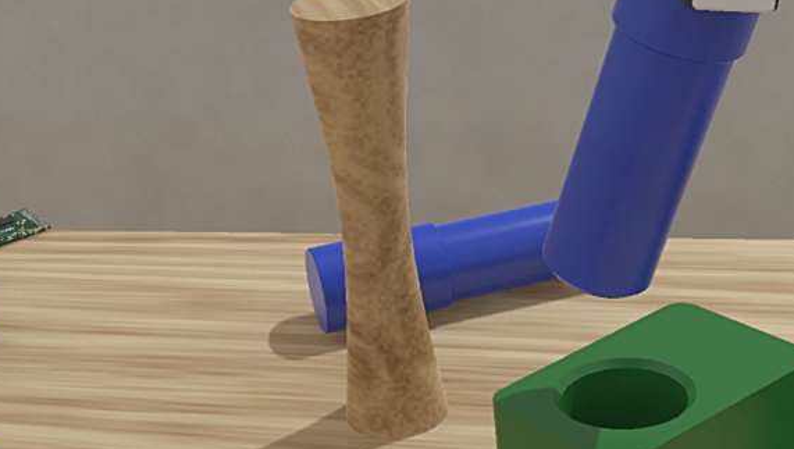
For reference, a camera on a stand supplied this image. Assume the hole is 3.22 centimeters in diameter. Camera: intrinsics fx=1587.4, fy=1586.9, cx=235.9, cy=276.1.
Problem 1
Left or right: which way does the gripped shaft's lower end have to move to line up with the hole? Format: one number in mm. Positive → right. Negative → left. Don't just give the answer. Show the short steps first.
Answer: Tip at [594, 270], hole at [623, 392]
Gap along the axis ≈ 31.5 mm
Pushed straight in, it lands at [600, 377]
Its miss has a component of 23.0 px left
Scale that way ≈ 3.93 px/mm
Offset = 23.0 / 3.93 = 5.9 mm
So: 5.9

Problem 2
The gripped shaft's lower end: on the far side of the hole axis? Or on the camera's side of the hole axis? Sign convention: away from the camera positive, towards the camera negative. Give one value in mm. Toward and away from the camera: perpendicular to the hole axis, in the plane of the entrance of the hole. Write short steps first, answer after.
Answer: Tip at [594, 270], hole at [623, 392]
Gap along the axis ≈ 31.5 mm
Pushed straight in, it lands at [600, 377]
Its miss has a component of 15.9 px away from the camera
Scale that way ≈ 1.96 px/mm
Offset = 15.9 / 1.96 = 8.1 mm
So: 8.1

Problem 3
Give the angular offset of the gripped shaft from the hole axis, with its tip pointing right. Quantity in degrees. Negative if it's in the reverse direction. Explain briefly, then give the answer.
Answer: Tip at [594, 270]
50 mm back along its center line: [654, 98]
If it were straight, that would be at [584, 86]
The difference has a component of 69.1 px right
At about 4.29 px/mm, that's 69.1 / 4.29 = 16.1 mm
Its top leans asin(16.1 / 50) = 19° that way, so its tip points left
So: -19

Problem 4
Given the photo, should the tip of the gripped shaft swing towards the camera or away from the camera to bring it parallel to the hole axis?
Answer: towards

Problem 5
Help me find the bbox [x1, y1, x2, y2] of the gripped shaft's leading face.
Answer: [547, 243, 641, 298]

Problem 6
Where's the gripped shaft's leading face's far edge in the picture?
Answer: [594, 246]

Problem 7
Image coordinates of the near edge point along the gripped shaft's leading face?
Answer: [594, 296]

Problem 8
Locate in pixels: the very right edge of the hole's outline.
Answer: [688, 390]

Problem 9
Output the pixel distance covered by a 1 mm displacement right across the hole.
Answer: 4.0

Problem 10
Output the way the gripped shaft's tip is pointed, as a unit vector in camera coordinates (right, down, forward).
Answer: [-0.16, 0.82, 0.55]

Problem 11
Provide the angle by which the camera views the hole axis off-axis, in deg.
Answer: 59°

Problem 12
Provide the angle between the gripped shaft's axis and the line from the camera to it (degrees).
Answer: 60°

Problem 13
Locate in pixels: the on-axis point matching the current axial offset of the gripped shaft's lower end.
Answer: [618, 284]

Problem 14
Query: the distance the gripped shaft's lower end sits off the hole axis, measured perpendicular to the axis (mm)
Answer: 10.0 mm
